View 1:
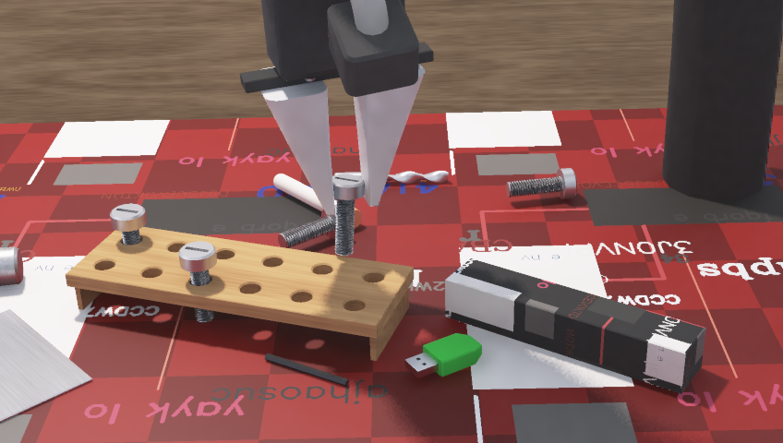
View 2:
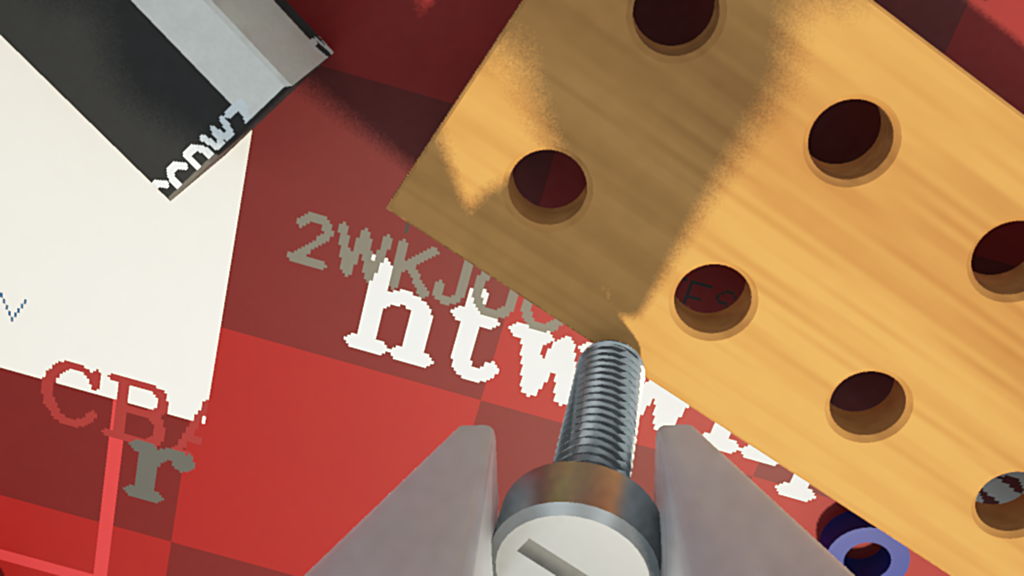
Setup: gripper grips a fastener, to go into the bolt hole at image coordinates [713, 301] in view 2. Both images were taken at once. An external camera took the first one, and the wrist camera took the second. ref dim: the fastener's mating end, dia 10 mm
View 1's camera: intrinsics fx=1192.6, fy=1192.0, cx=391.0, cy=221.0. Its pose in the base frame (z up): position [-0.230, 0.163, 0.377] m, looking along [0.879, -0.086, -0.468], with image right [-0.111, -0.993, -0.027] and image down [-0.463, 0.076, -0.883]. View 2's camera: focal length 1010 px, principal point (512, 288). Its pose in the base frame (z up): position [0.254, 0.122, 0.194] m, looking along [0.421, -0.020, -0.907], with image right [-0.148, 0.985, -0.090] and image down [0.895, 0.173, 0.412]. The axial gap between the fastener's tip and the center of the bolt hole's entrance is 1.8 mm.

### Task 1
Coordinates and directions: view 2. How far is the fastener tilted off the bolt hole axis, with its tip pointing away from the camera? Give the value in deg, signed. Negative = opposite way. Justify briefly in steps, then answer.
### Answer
If it were straight, the fastener would be seen about 29° from end-on
It's seen about 34° from end-on
Its rear end leans 34 - 29 = 5° away from the camera, so its tip points toward the camera
So: -5
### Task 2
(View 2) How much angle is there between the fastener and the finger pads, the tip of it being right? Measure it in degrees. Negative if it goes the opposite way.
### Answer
8
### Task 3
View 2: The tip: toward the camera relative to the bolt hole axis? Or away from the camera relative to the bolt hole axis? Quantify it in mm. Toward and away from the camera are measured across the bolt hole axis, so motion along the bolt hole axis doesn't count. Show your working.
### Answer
View 2: tip at (611, 367), bolt hole at (713, 301)
View 1: tip at (343, 252), bolt hole at (322, 268)
Let g be the gap along the axis, d the offset away from view 2's camera, and s the offset to the right in view 2
s ≈ -15.2 mm
In view 2 it looks 6.4 mm out along the axis: 0.43 g + 0.89 d + 0.11 s = 6.4
In view 1 it looks 7.8 mm out along the axis: 0.87 g + 0.47 d - 0.16 s = 7.8
Solving: g = 1.7 mm, d = 8.2 mm
So: away, 8.2 mm
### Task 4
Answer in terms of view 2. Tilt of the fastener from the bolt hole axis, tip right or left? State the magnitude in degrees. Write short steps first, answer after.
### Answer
Tip at (611, 367)
30 mm back along its center line: (585, 505)
If it were straight, that would be at (611, 490)
The difference has a component of 27.9 px left
At about 8.46 px/mm, that's 27.9 / 8.46 = 3.3 mm
Its rear end leans asin(3.3 / 30) = 6° that way, so its tip points right
So: right, 6°
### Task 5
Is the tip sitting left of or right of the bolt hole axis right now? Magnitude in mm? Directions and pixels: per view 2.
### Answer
left, 15.2 mm
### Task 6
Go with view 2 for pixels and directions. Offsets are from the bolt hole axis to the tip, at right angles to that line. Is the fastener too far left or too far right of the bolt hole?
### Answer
left
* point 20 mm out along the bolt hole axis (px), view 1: (320, 235)
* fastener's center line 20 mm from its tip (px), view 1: (345, 217)
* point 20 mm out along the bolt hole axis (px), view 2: (727, 370)
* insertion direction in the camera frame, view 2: [0.09, -0.41, 0.91]
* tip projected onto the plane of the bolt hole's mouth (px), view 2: (611, 361)
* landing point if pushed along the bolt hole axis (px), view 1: (344, 255)
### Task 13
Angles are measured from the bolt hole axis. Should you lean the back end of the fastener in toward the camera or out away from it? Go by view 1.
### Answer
toward
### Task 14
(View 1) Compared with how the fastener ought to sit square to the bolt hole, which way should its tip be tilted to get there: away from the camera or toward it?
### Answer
Away from the camera
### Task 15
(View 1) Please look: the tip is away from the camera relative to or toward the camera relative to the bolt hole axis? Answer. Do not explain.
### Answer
away
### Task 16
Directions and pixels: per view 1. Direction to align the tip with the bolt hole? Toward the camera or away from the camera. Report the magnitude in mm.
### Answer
toward, 12.7 mm
